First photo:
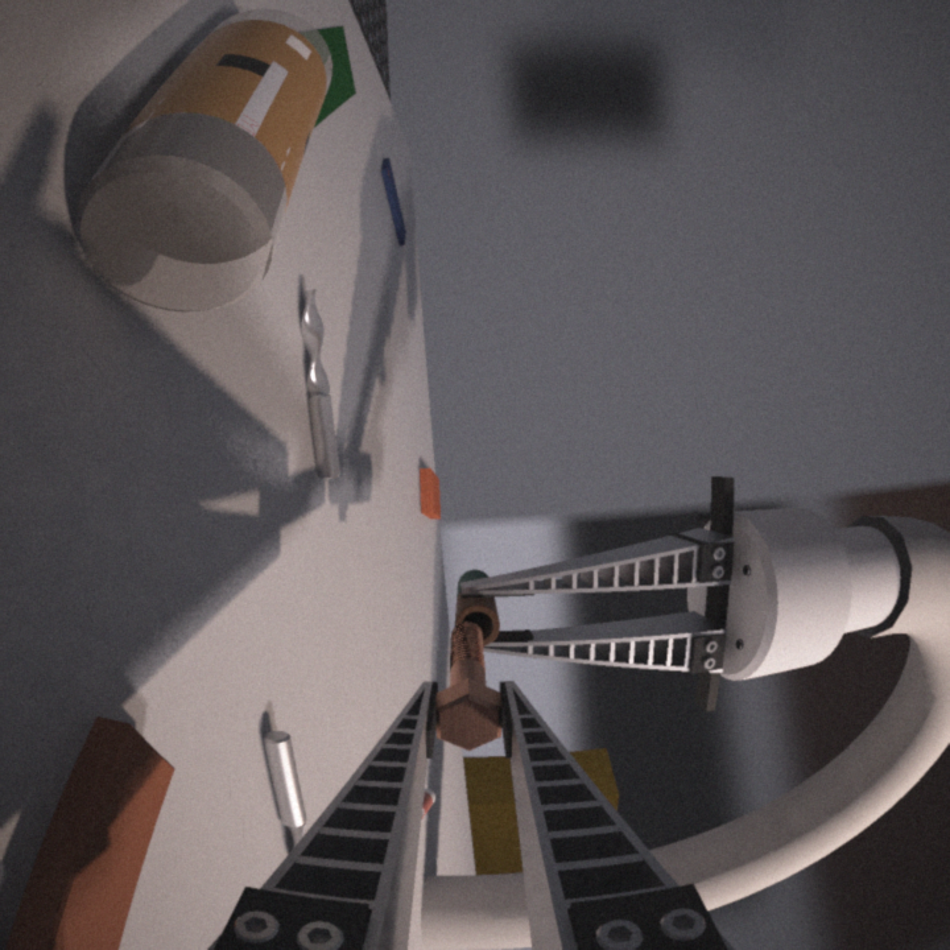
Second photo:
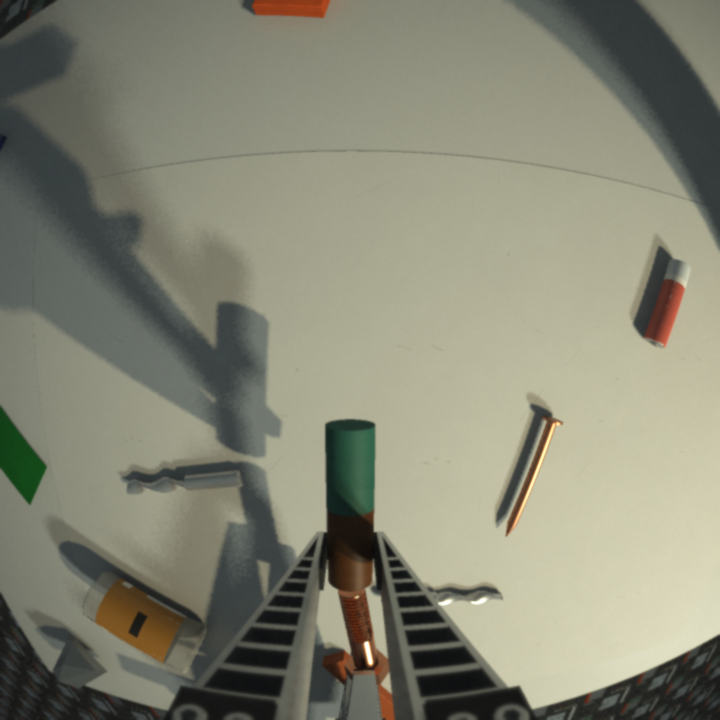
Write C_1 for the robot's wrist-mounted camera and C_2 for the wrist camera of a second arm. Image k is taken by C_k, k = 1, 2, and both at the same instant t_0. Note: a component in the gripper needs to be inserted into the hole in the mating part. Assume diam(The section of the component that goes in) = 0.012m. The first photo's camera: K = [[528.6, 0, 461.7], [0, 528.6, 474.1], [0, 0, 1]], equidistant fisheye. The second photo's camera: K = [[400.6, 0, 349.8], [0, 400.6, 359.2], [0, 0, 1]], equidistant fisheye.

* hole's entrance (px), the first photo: (477, 626)
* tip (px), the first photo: (466, 634)
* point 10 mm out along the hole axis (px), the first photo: (477, 634)
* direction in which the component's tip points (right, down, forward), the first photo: [-0.01, -0.18, 0.98]
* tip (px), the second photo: (351, 589)
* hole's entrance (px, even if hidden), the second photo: (350, 579)
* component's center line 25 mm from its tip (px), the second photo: (359, 630)
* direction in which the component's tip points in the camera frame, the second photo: [-0.15, -0.99, -0.06]
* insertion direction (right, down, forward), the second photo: [0.00, -1.00, -0.07]
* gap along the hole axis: 8 mm
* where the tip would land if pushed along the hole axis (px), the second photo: (351, 573)
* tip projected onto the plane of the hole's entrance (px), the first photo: (466, 627)

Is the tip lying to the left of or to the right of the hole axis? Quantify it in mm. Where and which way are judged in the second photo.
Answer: 0 mm

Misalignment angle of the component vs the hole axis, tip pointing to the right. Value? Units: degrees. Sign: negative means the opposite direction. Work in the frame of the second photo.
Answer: -9

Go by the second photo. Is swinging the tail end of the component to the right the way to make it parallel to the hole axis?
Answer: no

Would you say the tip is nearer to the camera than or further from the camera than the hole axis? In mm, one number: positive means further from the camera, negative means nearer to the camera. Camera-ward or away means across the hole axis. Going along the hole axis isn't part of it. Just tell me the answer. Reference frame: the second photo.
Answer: 4

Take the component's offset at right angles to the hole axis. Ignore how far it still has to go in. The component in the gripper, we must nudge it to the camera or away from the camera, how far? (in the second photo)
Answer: To the camera, 4 mm.

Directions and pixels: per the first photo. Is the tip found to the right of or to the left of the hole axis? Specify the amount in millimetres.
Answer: 4 mm left

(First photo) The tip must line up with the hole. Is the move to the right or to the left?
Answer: right
